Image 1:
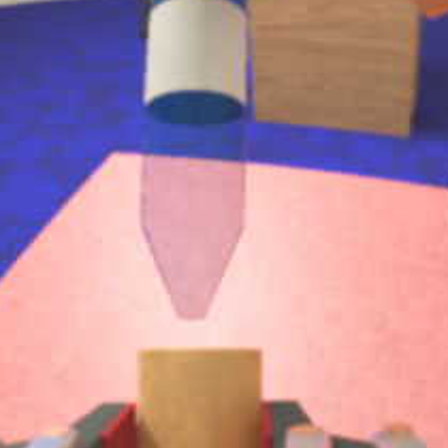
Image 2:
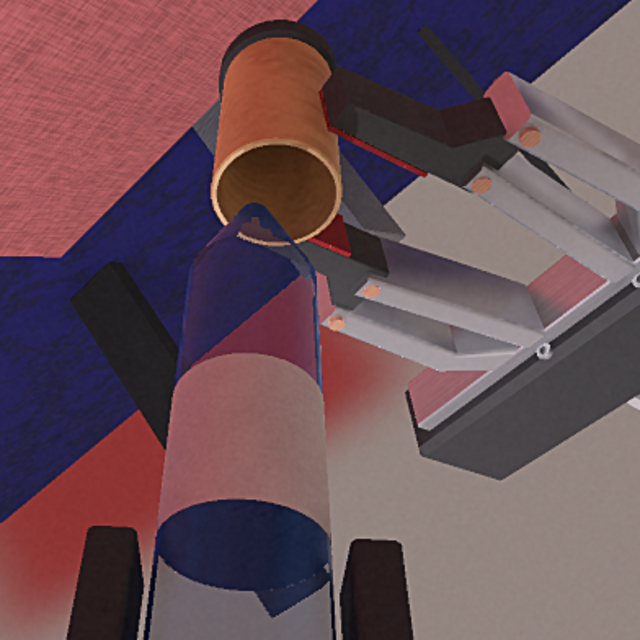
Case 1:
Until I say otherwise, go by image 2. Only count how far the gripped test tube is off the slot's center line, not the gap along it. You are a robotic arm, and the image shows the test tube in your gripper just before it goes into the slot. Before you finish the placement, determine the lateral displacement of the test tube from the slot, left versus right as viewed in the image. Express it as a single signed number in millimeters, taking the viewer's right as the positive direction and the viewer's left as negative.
-5 mm
